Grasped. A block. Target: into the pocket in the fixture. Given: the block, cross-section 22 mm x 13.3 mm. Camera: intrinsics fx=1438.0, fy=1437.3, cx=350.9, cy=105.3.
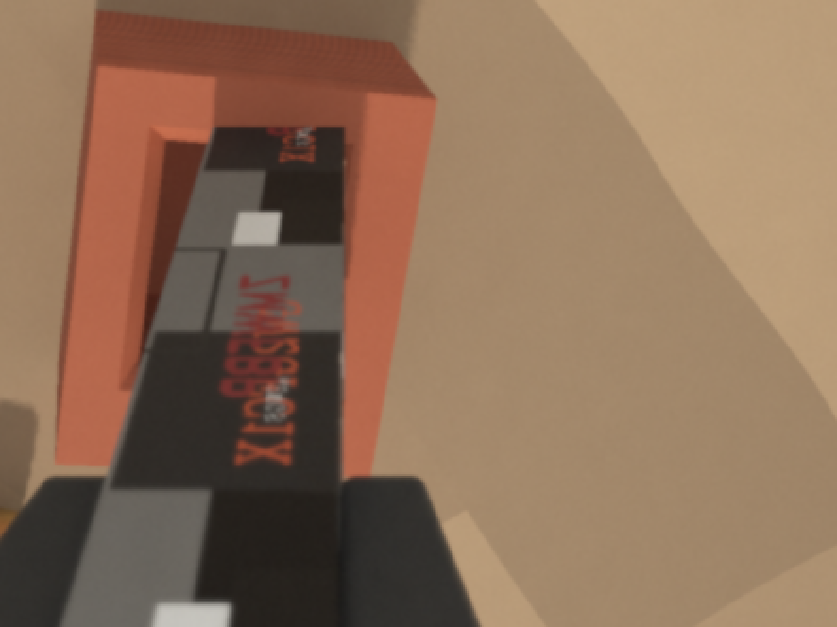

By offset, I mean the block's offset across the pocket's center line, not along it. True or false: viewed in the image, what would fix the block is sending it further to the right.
False

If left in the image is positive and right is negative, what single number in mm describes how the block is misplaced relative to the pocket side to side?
-6 mm

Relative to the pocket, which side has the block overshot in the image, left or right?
Right

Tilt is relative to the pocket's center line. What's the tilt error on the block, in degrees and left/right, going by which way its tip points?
10° right

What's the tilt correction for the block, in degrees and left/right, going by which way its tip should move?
10° left

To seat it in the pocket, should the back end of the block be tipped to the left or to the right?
right

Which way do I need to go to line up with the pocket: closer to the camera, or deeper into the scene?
Deeper into the scene.

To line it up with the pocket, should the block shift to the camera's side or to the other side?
the other side

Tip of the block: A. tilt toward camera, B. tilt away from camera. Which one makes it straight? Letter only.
A

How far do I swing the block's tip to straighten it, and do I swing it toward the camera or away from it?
3°, toward the camera

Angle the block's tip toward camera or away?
toward

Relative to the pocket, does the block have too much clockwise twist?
No.

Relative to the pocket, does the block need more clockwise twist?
Yes.

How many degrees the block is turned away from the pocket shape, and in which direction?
9° counterclockwise
